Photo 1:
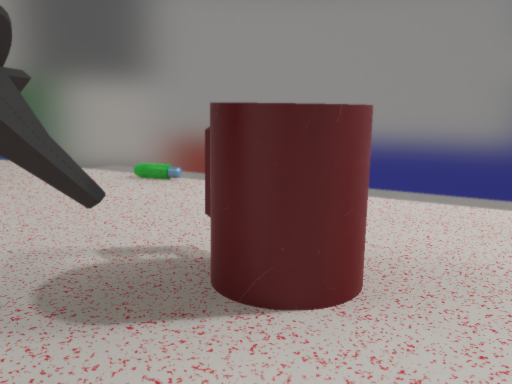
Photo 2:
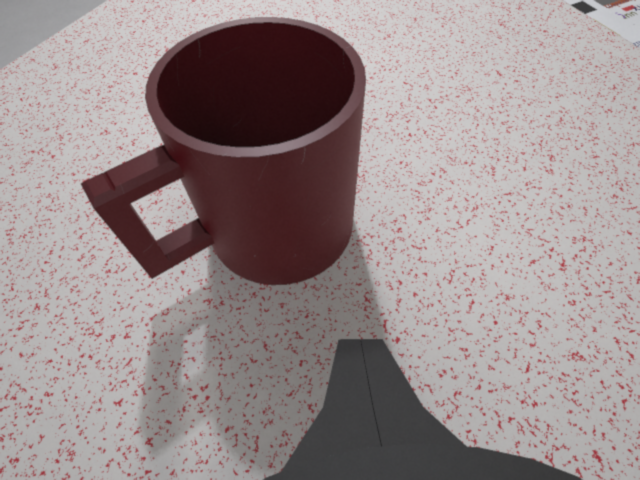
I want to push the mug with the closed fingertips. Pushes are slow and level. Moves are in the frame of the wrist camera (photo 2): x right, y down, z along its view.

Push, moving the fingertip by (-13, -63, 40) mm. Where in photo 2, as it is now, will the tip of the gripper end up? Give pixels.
(318, 161)

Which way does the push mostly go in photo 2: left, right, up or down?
up

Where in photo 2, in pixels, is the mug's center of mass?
(260, 179)

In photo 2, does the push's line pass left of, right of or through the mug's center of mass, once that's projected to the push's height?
Right of it

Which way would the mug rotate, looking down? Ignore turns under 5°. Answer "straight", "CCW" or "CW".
CCW
